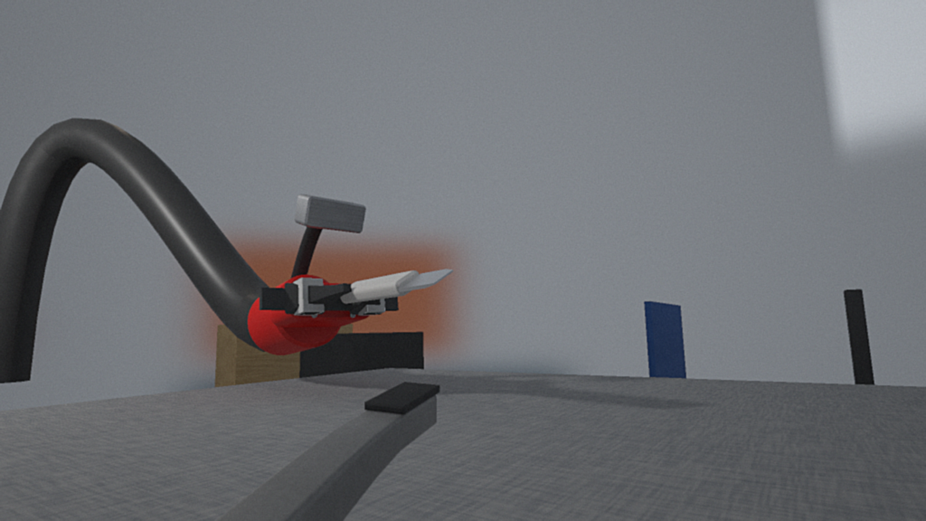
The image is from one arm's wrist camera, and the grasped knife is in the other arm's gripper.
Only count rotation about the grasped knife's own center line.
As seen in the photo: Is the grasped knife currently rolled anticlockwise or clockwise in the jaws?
Anticlockwise
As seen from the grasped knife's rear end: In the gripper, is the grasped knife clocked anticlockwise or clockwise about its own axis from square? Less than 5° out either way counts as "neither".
Clockwise
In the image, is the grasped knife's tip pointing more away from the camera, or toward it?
Toward
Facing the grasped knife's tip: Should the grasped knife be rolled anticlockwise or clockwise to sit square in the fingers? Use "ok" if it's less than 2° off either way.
Clockwise
